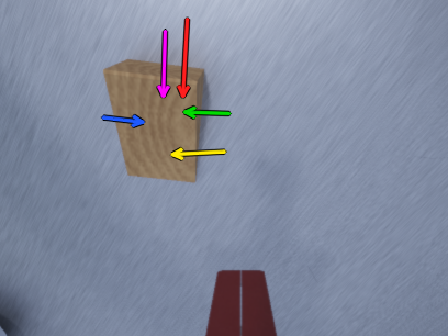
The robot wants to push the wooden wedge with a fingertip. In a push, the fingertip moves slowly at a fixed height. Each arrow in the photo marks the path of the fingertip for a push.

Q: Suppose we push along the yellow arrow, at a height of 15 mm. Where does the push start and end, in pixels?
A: From [224, 151] to [172, 154]

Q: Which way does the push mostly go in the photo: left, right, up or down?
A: left

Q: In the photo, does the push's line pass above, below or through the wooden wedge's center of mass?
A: Below it

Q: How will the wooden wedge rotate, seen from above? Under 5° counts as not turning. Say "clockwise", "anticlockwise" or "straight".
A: clockwise
